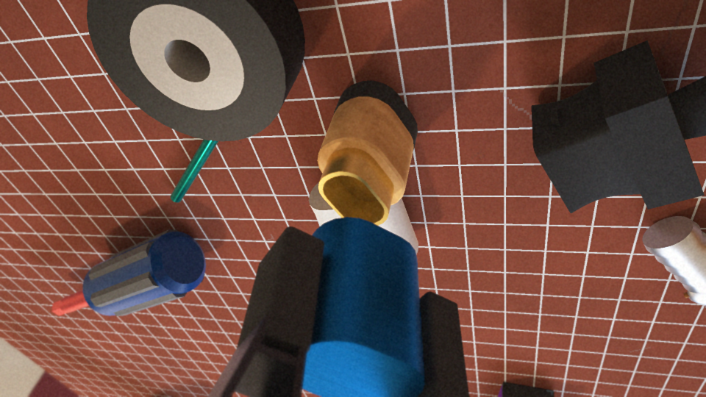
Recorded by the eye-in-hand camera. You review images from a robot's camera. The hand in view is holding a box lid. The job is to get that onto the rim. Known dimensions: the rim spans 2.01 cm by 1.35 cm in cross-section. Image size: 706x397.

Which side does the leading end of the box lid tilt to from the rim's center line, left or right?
Left

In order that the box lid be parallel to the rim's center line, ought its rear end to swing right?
No
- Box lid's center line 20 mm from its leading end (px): (359, 323)

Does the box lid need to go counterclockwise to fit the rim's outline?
No

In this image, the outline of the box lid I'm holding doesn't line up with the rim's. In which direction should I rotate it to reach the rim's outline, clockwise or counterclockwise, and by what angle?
Clockwise, 23.6°.

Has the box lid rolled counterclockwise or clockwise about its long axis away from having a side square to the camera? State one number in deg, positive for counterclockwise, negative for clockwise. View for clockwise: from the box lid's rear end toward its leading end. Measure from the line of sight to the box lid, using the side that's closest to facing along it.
-30.4
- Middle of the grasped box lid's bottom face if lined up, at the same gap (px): (342, 238)
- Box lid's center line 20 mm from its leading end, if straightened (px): (344, 328)
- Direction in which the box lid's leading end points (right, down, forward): [0.05, -0.65, 0.76]
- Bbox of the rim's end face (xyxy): [318, 171, 388, 227]

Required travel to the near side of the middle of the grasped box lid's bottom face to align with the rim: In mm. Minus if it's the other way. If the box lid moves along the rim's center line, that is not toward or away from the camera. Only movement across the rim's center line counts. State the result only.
3.7

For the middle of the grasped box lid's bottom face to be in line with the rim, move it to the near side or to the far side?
Near side

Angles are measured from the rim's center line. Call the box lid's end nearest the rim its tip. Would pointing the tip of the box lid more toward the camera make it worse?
No

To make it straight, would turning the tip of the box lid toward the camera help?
Yes
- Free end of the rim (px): (353, 201)
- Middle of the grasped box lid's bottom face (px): (363, 253)
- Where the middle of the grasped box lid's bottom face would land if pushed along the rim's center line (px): (372, 216)
